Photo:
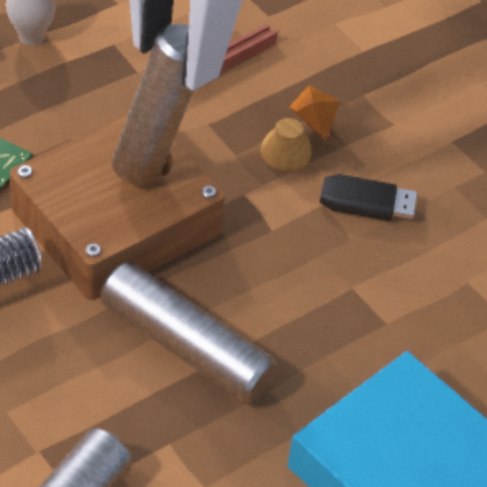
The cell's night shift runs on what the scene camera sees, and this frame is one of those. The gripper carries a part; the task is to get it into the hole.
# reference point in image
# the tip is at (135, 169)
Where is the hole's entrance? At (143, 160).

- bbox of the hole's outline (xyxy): [114, 140, 172, 182]
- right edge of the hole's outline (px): (172, 161)
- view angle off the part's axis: 44.5°
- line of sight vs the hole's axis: 43.7°
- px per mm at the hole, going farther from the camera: 1.7
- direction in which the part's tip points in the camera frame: [-0.29, 0.63, 0.72]
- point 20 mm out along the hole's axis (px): (144, 126)
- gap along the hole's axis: 3.1 mm
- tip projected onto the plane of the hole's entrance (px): (134, 174)
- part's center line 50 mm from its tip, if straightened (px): (137, 81)
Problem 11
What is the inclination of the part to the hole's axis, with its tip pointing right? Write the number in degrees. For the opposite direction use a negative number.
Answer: -13.4
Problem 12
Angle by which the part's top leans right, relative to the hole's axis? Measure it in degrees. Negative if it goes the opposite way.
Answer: +13.4
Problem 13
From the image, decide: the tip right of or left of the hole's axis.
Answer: left
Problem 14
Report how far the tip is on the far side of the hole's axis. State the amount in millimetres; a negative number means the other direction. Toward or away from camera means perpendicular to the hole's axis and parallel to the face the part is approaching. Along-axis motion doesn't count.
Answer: -8.2
